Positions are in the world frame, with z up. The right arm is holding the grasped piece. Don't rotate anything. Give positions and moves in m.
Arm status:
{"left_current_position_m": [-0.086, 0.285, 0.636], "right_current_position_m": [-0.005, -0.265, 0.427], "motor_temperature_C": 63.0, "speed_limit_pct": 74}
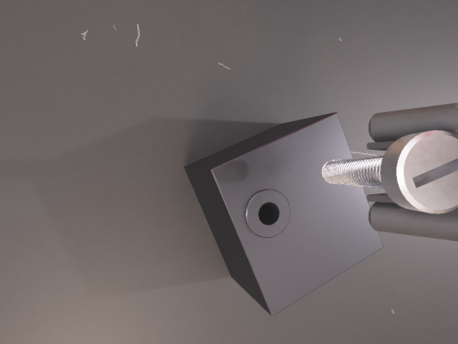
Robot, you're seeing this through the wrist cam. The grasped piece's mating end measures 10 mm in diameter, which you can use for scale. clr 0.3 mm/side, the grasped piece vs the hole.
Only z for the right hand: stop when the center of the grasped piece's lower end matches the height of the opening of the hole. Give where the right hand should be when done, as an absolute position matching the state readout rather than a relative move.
[-0.005, -0.265, 0.406]
